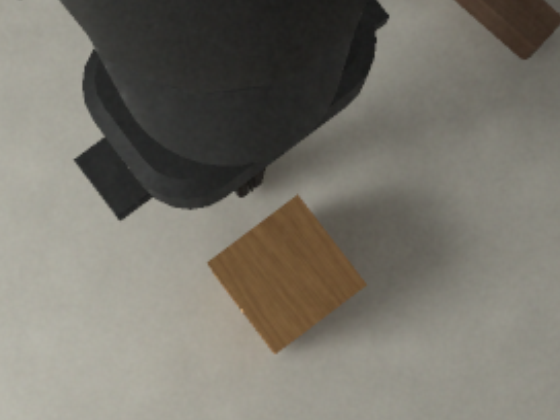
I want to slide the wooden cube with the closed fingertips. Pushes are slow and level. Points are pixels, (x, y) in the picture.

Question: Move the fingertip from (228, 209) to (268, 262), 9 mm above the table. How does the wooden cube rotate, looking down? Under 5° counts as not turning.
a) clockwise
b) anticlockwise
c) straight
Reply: c
